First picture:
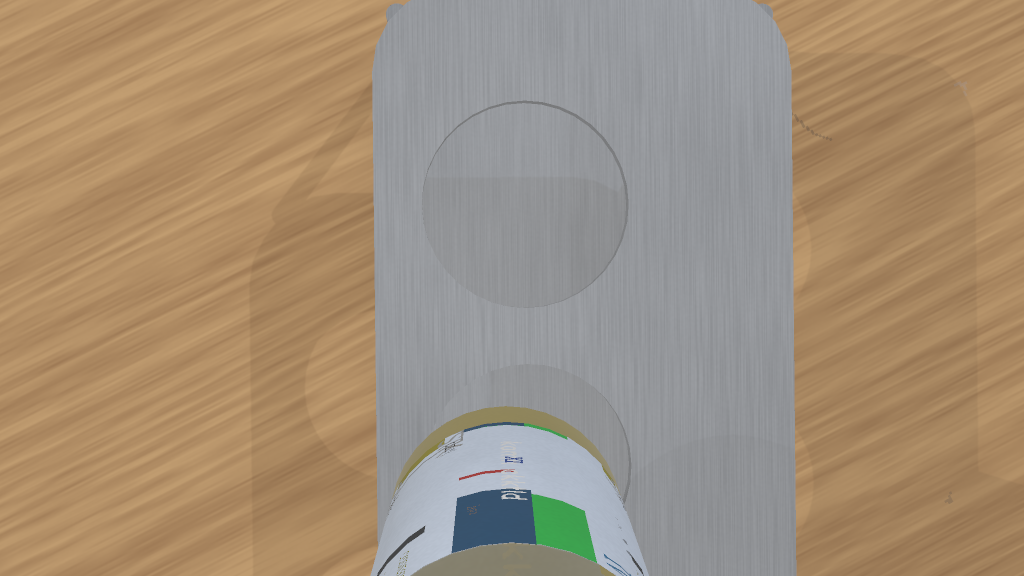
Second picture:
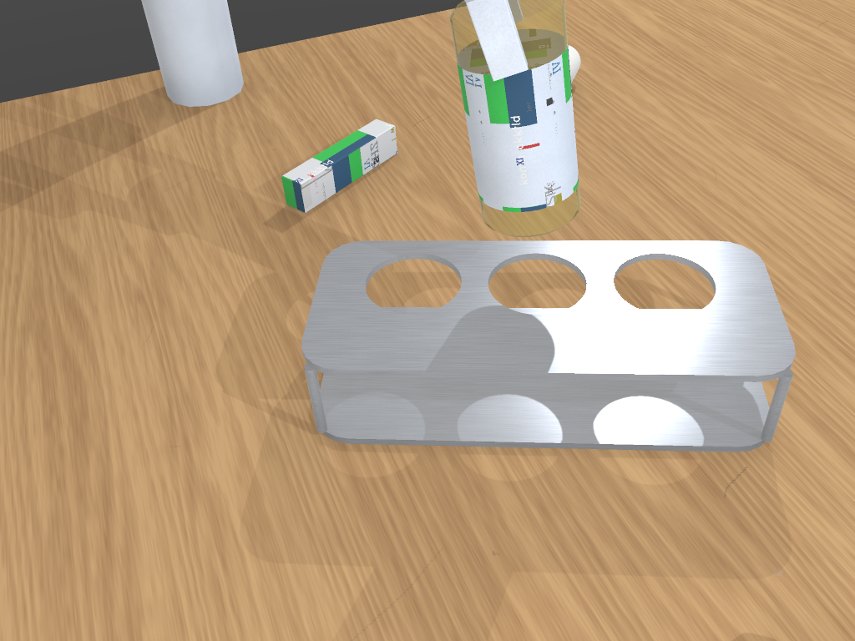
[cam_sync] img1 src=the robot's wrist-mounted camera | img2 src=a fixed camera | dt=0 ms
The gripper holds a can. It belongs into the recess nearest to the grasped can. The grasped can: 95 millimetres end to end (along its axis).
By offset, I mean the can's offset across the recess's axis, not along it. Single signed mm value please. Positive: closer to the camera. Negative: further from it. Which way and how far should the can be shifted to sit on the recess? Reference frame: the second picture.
7

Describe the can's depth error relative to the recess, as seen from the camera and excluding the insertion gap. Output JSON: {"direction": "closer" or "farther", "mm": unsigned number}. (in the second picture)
{"direction": "farther", "mm": 7}

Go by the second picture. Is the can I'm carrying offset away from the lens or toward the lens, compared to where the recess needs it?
It's offset away from the lens.

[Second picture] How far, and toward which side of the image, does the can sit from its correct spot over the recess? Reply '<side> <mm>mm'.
left 4mm

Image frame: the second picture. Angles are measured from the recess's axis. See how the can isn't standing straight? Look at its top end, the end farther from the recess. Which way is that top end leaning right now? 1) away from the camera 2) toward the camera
1

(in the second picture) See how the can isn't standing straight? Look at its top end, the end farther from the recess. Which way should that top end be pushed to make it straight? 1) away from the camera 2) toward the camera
2

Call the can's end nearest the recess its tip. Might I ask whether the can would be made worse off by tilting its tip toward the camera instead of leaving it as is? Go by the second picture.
Yes

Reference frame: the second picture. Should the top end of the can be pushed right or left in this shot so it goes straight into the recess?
Right.
